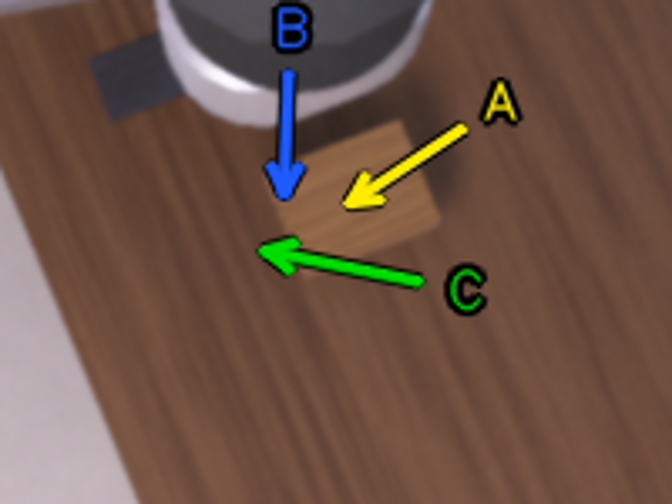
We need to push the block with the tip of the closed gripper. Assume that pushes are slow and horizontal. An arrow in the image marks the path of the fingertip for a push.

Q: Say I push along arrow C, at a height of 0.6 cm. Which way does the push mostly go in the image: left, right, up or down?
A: left

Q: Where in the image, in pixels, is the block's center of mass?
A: (351, 199)

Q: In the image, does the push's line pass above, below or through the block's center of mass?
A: Below it

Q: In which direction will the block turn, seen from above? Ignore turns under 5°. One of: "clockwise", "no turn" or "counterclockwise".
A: clockwise
